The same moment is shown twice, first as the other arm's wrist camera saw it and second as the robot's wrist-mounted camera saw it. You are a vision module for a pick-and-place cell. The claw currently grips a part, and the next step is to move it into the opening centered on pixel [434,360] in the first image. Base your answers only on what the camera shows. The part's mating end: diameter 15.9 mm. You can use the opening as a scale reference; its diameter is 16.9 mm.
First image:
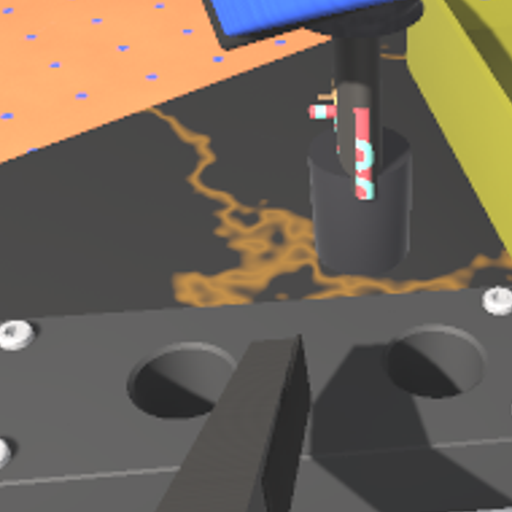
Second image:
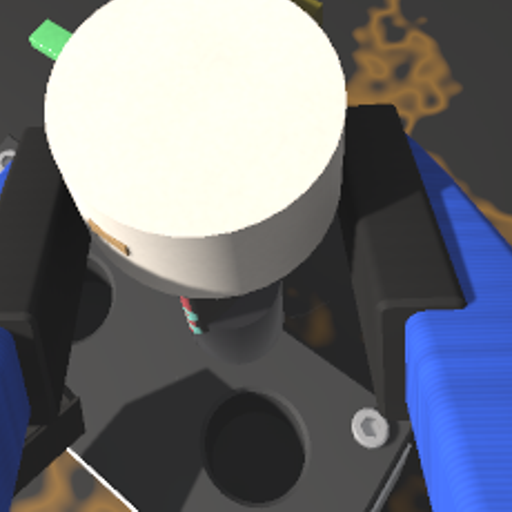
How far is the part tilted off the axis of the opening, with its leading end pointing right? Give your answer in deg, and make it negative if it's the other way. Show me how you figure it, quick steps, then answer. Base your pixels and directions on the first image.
Leading end at (362, 248)
30 mm back along its center line: (357, 82)
If it were straight, that would be at (358, 83)
The difference has a component of 1.1 px left
At about 6.83 px/mm, that's 1.1 / 6.83 = 0.2 mm
Its rear end leans asin(0.2 / 30) = 0° that way
Answer: 0

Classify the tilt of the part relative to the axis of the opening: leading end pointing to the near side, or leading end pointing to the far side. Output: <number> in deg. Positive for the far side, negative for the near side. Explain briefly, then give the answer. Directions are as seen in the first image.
If it were straight, the part would be seen about 53° from end-on
It's seen about 54° from end-on
Its rear end leans 54 - 53 = 1° to the far side, so its leading end points to the near side
Answer: -1

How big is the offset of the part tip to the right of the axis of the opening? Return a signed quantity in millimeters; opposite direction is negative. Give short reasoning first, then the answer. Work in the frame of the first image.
Leading end at (362, 248), opening at (434, 360)
Gap along the axis ≈ 15.4 mm
Pushed straight in, it lands at (364, 318)
Its miss has a component of 71.0 px left
Scale that way ≈ 5.7 px/mm
Offset = 71.0 / 5.7 = 12.5 mm
Answer: -12.5

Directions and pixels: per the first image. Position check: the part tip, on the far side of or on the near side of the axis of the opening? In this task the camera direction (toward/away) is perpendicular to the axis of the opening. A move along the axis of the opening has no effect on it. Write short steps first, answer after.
Leading end at (362, 248), opening at (434, 360)
Gap along the axis ≈ 15.4 mm
Pushed straight in, it lands at (364, 318)
Its miss has a component of 41.2 px to the far side
Scale that way ≈ 3.82 px/mm
Offset = 41.2 / 3.82 = 10.8 mm
Answer: Far side
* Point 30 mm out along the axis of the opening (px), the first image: (441, 214)
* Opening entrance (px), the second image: (254, 444)
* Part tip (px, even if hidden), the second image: (235, 315)
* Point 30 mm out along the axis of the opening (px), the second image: (243, 400)
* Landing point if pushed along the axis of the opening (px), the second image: (241, 343)

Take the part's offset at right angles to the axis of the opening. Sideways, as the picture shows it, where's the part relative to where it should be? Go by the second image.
Too far left

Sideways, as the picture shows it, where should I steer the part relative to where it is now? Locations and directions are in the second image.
Further right
